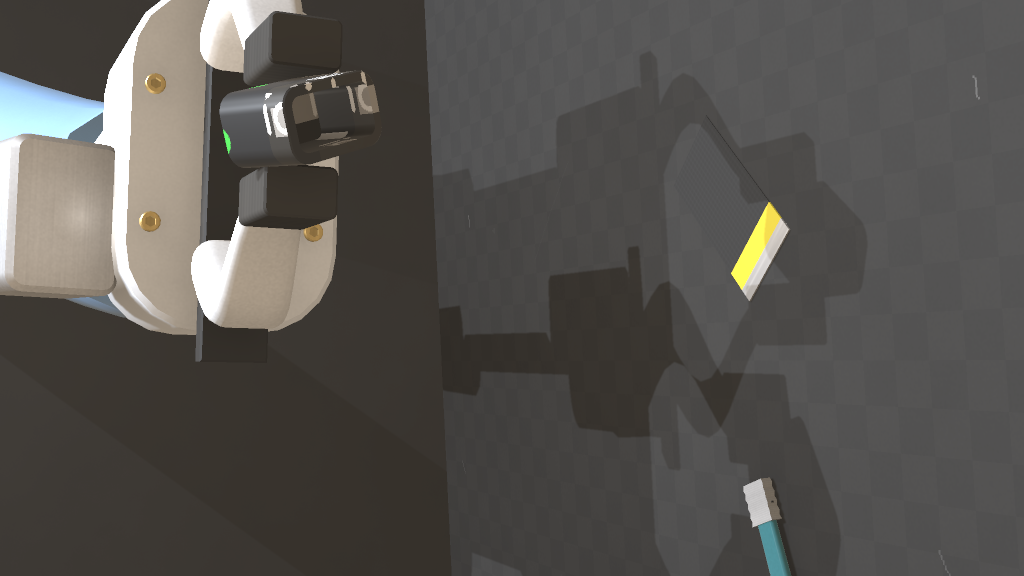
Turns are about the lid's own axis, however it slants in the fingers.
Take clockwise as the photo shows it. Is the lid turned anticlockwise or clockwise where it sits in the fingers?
Anticlockwise

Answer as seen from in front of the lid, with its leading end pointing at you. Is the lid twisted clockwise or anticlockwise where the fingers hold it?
Anticlockwise

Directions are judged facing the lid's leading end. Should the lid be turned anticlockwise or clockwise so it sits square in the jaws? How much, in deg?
Clockwise, 21°

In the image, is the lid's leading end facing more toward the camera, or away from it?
Toward
